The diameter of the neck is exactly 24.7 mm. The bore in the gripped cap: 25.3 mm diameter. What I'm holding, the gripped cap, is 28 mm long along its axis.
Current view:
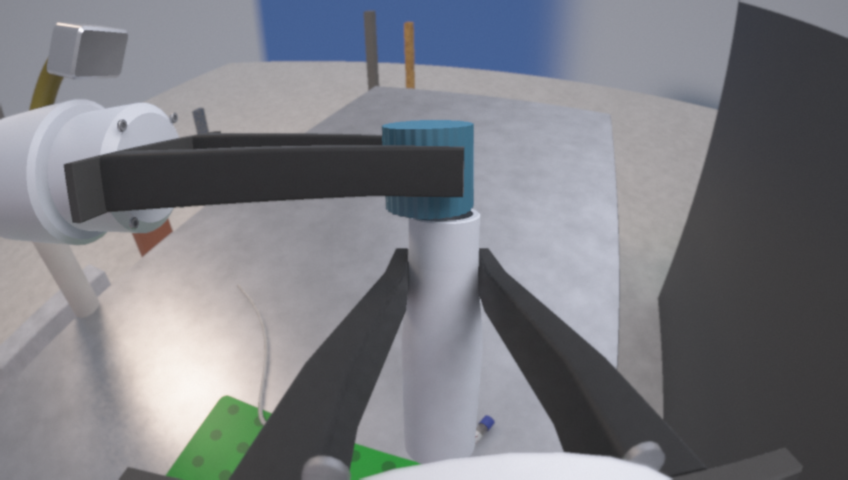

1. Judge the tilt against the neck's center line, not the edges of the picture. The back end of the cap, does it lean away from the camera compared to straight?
No

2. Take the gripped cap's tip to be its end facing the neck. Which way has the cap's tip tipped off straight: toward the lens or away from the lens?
Away from the lens, by 3°.

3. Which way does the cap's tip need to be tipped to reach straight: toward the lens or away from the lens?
Toward the lens, by 3°.

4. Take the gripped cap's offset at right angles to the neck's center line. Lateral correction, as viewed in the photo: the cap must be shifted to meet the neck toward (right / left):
Right

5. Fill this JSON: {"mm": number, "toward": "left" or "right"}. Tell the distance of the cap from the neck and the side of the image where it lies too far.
{"mm": 5.0, "toward": "left"}

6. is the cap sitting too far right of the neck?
no
